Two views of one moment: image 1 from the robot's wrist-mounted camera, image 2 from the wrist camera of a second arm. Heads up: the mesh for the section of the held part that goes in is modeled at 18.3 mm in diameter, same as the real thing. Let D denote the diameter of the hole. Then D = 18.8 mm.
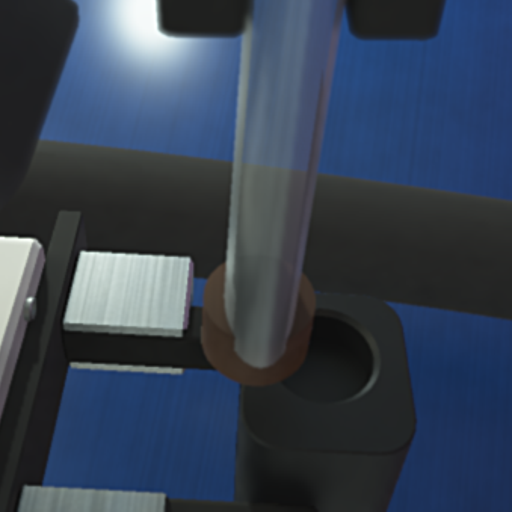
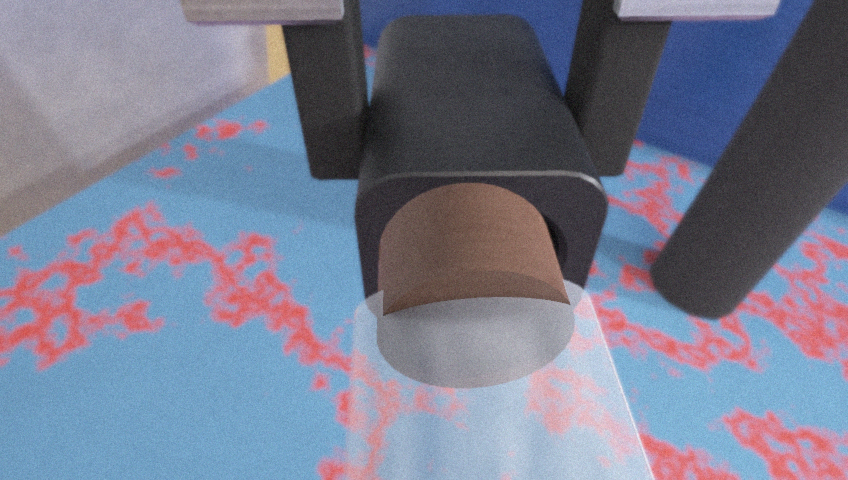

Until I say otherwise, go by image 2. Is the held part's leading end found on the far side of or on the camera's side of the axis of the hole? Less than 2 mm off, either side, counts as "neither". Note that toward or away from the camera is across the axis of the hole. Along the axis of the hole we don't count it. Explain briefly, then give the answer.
Image 2: leading end at [462, 245], hole at [493, 261]
Image 1: leading end at [254, 341], hole at [324, 353]
Let g be the gap along the axis, d the offset away from image 2's camera, and s the offset to the right in image 2
s ≈ -3.5 mm
In image 2 it looks -2.1 mm out along the axis: 0.71 g + 0.7 d + 0.02 s = -2.1
In image 1 it looks -12.0 mm across the axis (right is positive): 0.94 d - 0.35 s = -12.0
Solving: g = 11.0 mm, d = -14.1 mm
Final answer: camera's side

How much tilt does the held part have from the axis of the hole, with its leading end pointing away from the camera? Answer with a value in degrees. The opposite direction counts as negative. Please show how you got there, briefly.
If it were straight, the held part would be seen about 44° from end-on
It's seen about 45° from end-on
Its rear end leans 45 - 44 = 1° away from the camera, so its leading end points towards the camera
Final answer: -1

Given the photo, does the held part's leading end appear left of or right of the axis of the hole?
left
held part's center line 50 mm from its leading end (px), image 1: [280, 108]
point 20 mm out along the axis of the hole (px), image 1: [336, 286]
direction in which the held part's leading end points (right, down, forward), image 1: [-0.05, 0.77, 0.64]
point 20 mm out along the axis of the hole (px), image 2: [512, 384]
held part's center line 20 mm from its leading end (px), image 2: [486, 418]
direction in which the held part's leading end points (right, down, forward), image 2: [-0.04, -0.69, 0.72]
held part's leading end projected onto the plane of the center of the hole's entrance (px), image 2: [457, 185]
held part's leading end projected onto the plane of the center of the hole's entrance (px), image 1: [251, 377]
